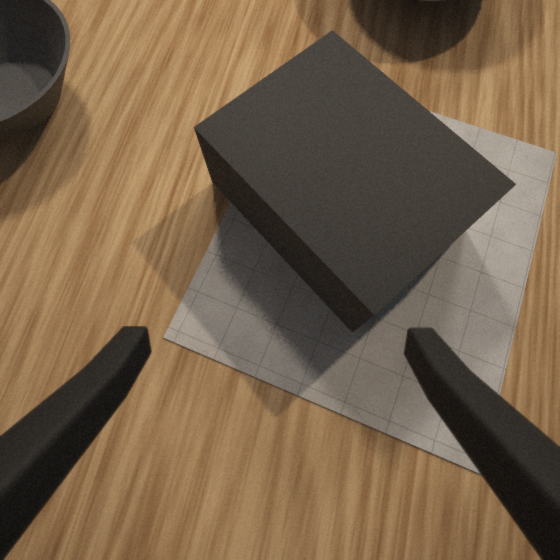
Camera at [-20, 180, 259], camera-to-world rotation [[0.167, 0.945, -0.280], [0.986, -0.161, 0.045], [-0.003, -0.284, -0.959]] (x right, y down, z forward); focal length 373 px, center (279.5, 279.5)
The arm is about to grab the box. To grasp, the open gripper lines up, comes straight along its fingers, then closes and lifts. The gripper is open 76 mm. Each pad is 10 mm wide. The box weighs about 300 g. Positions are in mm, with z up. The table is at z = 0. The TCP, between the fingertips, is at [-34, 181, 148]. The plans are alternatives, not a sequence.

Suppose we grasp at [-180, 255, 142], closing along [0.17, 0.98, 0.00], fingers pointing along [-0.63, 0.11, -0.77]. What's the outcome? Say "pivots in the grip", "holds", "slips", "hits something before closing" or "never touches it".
never touches it

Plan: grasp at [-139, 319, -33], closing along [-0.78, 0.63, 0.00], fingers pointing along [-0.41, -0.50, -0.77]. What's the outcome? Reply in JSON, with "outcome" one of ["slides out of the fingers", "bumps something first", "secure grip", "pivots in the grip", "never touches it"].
{"outcome": "bumps something first"}

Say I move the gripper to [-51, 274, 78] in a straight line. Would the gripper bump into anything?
No.
